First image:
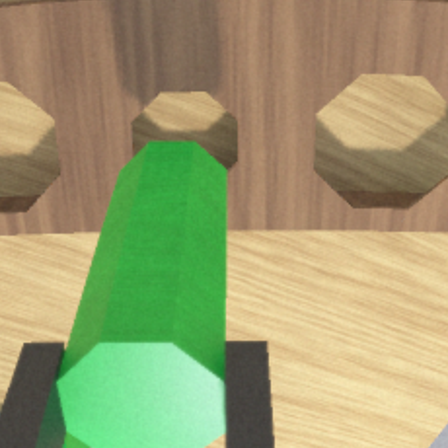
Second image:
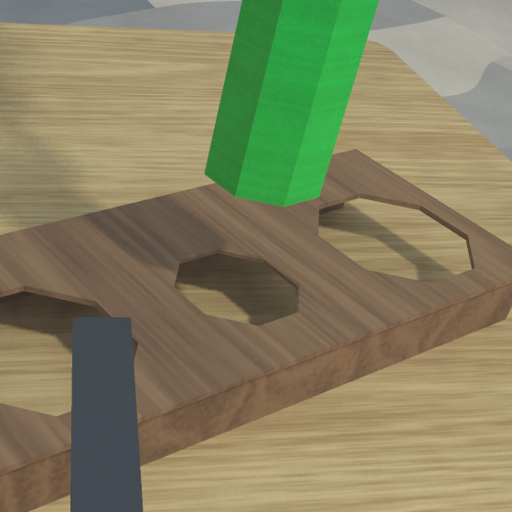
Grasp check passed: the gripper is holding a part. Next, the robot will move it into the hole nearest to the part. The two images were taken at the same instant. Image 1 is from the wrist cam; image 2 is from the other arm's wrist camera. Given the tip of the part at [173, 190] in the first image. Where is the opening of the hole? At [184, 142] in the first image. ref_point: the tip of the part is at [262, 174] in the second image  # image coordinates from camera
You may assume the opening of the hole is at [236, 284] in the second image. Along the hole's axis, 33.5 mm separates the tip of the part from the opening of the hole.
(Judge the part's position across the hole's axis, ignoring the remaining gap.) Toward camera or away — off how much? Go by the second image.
0.9 mm toward the camera.

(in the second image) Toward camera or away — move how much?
0.9 mm away from the camera.

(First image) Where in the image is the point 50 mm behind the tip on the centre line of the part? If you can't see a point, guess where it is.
[158, 295]

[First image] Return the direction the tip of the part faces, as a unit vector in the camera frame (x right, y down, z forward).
[0.02, -0.62, 0.78]

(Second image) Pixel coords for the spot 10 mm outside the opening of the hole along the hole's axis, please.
[245, 253]

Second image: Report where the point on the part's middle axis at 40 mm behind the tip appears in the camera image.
[304, 15]

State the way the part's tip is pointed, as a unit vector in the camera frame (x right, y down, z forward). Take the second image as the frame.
[-0.11, 0.78, 0.61]

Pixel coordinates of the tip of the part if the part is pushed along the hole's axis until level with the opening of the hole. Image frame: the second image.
[233, 285]

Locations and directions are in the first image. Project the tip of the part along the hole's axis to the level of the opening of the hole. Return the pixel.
[180, 142]
